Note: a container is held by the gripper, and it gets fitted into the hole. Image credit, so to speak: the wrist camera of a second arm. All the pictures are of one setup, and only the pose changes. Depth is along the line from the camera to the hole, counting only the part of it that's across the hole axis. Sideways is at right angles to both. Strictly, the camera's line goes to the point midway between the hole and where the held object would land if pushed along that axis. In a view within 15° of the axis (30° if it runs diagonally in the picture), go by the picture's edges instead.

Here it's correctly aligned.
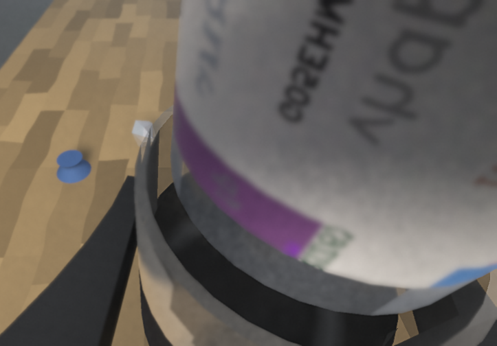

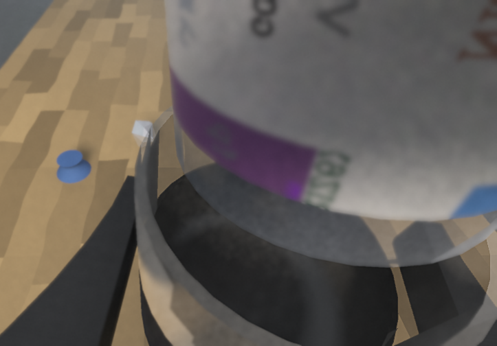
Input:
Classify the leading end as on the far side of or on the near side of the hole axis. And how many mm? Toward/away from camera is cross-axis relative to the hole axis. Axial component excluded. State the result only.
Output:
2.7 mm to the far side

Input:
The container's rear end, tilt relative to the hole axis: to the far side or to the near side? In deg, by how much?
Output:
1° to the far side
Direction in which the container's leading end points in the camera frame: [0.03, 0.74, 0.67]
